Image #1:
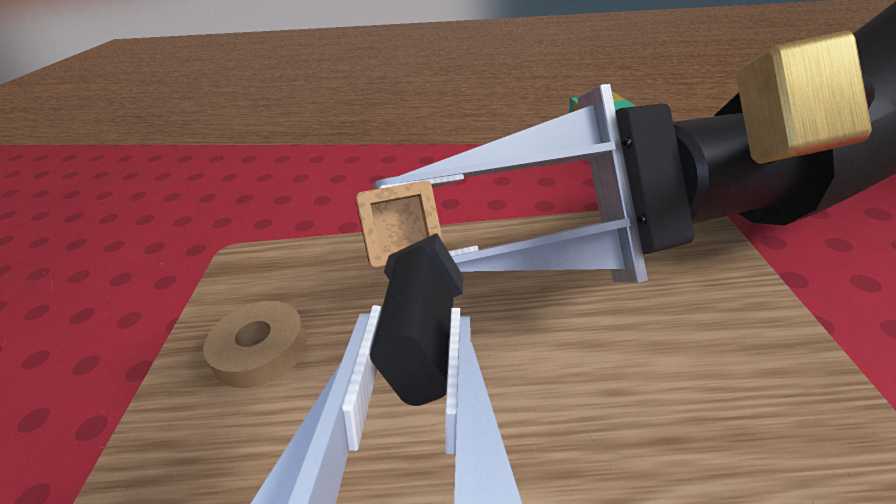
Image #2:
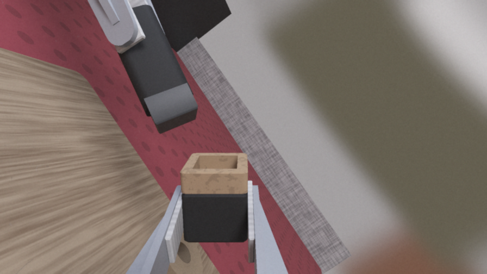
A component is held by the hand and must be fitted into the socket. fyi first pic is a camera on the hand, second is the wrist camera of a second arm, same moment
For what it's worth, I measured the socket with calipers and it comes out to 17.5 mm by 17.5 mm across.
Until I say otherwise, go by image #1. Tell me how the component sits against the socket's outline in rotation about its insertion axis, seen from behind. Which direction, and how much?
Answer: Counterclockwise, 19 degrees

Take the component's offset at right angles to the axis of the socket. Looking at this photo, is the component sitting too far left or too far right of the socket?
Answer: It's sitting too far right.

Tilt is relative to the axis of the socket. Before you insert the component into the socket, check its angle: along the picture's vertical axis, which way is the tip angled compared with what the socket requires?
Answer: Up

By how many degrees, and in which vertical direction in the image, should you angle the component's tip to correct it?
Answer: 29° down

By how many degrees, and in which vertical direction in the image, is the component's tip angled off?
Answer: 29° up

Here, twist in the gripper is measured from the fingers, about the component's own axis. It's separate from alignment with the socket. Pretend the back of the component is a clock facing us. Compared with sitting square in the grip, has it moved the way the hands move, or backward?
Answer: It has moved backward, 29°.

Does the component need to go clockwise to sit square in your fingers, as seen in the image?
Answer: Yes

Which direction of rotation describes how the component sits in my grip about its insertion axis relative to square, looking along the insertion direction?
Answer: Counterclockwise

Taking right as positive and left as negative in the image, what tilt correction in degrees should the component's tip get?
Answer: -11°

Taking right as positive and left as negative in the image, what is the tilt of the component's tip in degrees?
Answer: 11°

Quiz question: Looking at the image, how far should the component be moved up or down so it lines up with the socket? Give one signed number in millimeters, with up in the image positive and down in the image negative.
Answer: +14 mm

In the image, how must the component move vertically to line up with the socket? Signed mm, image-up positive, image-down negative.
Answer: +14 mm

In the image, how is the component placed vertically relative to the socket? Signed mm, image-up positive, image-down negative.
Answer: -14 mm
